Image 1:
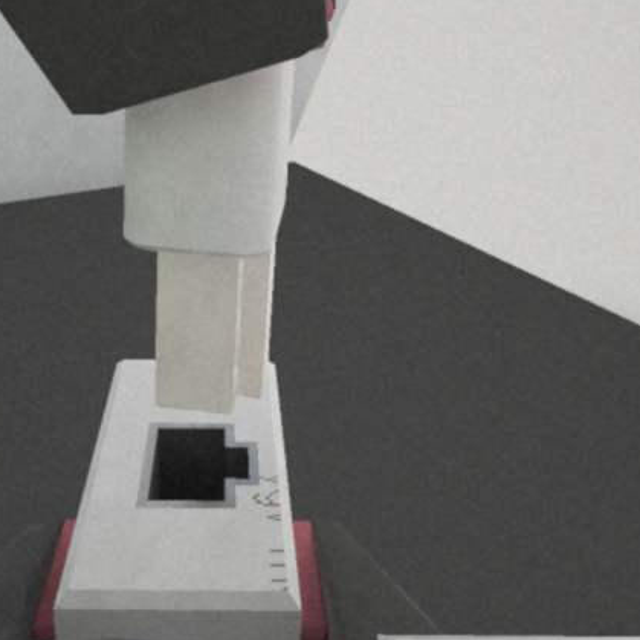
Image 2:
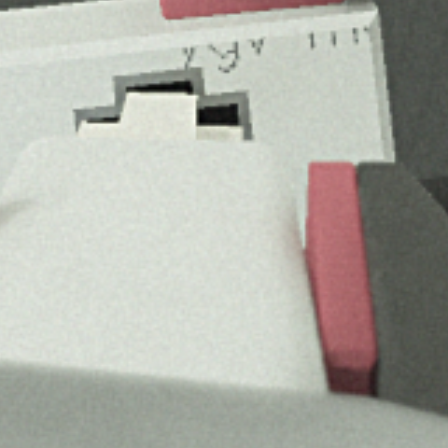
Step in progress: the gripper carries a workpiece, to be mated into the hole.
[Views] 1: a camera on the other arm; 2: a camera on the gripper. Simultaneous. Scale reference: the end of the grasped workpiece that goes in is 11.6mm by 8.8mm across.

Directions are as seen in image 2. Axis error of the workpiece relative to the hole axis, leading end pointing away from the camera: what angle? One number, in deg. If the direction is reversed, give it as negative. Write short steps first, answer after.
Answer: Leading end at (160, 170)
30 mm back along its center line: (139, 315)
If it were straight, that would be at (142, 336)
The difference has a component of 20.2 px toward the camera
At about 18.89 px/mm, that's 20.2 / 18.89 = 1.1 mm
Its rear end leans asin(1.1 / 30) = 2° that way, so its leading end points away from the camera
Final answer: 2
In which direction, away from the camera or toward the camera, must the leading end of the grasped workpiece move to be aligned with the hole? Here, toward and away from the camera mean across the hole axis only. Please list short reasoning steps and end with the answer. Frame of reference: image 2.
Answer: Image 2: leading end at (160, 170), hole at (166, 155)
Image 1: leading end at (204, 379), hole at (189, 462)
Let g be the gap along the axis, d the offset away from image 2's camera, and s the offset to the right in image 2
s ≈ -0.3 mm
In image 2 it looks 1.1 mm out along the axis: 0.28 g + 0.96 d = 1.1
In image 1 it looks 7.2 mm out along the axis: 0.83 g + 0.14 d - 0.54 s = 7.2
Solving: g = 8.7 mm, d = -1.4 mm
Final answer: away
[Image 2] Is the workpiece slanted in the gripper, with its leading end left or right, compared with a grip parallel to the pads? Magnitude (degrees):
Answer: 0°
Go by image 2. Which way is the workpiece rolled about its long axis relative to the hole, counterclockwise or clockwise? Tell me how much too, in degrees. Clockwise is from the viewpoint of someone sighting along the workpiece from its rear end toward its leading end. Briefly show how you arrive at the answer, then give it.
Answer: Across its leading end, its midline runs from (80, 167) to (240, 172)
Matched to the hole, that would run from (80, 178) to (240, 161)
So it's rolled about 8° clockwise
Final answer: clockwise, 8°
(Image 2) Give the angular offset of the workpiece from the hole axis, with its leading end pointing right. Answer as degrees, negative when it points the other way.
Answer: 1
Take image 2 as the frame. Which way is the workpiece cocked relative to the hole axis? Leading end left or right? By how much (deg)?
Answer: right, 1°
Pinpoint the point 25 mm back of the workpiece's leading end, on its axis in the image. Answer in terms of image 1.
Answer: (214, 106)
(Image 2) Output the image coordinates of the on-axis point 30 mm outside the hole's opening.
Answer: (151, 301)
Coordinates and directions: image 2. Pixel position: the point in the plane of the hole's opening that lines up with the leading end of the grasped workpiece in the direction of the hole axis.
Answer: (164, 137)
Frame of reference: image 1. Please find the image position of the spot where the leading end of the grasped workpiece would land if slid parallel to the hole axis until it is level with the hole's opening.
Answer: (204, 462)
